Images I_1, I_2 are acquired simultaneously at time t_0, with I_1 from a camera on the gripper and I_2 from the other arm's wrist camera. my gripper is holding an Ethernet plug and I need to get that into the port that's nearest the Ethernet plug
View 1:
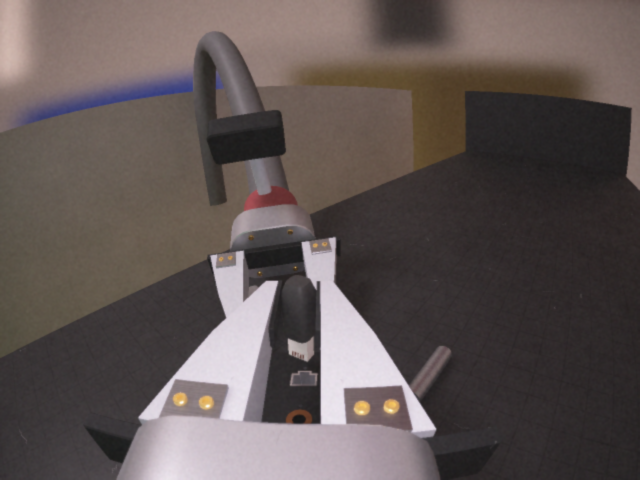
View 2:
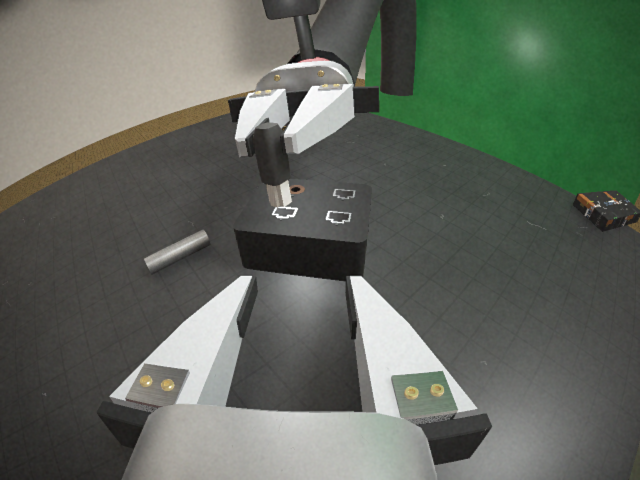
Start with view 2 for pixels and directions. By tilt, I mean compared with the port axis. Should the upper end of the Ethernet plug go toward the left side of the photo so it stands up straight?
No
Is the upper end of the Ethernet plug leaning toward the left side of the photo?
Yes
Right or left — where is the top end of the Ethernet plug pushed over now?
It is pushed over to the left.
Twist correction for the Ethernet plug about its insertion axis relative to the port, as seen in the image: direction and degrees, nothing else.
counterclockwise 26.1°
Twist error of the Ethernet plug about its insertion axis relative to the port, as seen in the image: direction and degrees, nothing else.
clockwise 26.1°
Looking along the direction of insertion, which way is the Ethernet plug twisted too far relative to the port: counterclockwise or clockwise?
clockwise
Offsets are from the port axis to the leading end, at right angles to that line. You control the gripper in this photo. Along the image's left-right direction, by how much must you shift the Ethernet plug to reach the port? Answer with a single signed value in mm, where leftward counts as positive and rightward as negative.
-2 mm
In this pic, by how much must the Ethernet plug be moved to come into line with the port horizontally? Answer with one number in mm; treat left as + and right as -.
-2 mm
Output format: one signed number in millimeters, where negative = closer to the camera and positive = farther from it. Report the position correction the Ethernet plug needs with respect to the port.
8
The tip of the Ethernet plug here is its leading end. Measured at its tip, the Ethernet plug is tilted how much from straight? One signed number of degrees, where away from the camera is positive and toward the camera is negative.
-2.0°
